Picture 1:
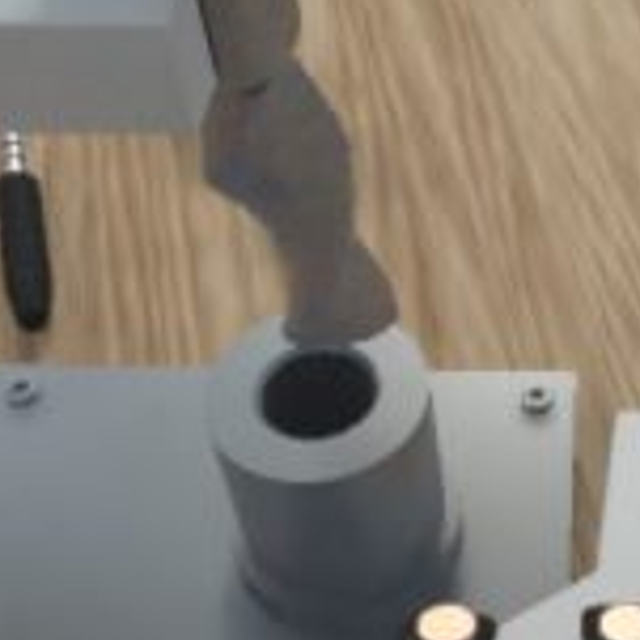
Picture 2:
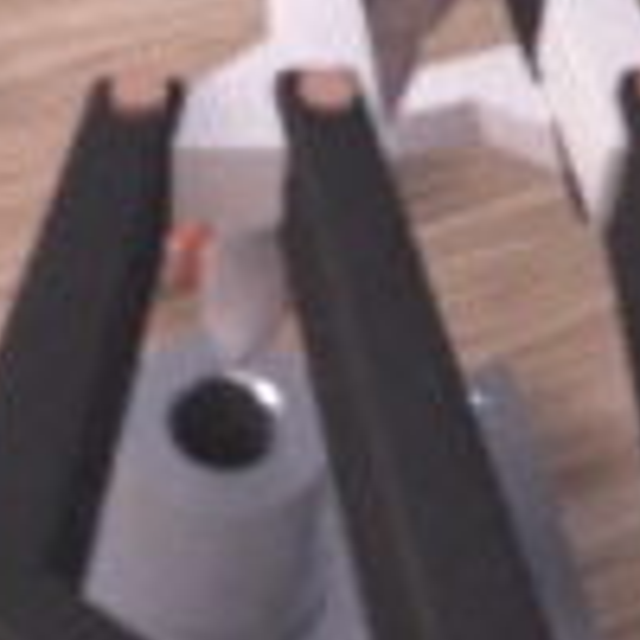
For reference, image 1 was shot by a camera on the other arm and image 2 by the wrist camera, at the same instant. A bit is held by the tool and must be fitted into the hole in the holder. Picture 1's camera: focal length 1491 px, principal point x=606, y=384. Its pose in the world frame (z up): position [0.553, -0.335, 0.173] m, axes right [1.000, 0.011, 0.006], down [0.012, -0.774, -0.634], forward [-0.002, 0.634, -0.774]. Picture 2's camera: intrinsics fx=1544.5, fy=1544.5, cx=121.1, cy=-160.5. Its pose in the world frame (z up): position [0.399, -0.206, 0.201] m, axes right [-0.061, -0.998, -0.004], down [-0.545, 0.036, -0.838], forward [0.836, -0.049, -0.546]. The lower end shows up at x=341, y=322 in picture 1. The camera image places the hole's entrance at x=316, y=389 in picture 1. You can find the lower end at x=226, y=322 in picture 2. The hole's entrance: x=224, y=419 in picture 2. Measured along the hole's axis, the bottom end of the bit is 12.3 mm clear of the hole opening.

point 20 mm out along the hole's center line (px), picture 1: x=289, y=270
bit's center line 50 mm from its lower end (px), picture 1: x=228, y=50
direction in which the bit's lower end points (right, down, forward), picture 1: [0.02, 0.39, 0.92]
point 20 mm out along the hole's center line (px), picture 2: x=229, y=310
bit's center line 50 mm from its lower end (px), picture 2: x=377, y=15
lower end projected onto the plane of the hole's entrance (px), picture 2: x=223, y=387
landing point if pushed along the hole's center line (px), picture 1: x=355, y=393
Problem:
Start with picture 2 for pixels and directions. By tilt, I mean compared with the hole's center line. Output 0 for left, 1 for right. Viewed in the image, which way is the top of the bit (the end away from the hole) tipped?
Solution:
1
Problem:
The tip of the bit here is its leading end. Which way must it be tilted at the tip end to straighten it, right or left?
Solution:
right
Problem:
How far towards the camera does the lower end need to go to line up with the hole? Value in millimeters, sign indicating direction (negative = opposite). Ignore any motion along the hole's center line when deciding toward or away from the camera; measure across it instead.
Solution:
4.6
